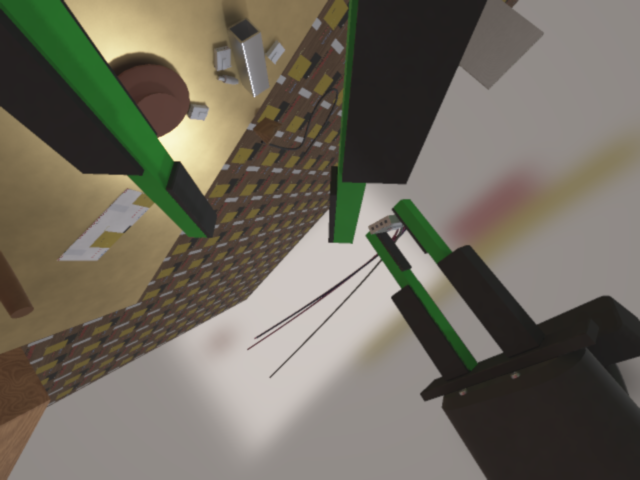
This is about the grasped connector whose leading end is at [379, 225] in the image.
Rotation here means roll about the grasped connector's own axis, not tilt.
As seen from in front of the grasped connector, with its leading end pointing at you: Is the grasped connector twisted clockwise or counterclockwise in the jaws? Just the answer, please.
Clockwise
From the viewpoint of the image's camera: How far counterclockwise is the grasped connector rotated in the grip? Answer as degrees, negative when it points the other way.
-15
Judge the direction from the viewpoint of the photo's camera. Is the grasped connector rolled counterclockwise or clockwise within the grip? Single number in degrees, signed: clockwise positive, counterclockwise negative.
+15
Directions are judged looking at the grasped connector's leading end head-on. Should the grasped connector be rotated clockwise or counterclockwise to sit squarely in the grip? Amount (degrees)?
15° counterclockwise
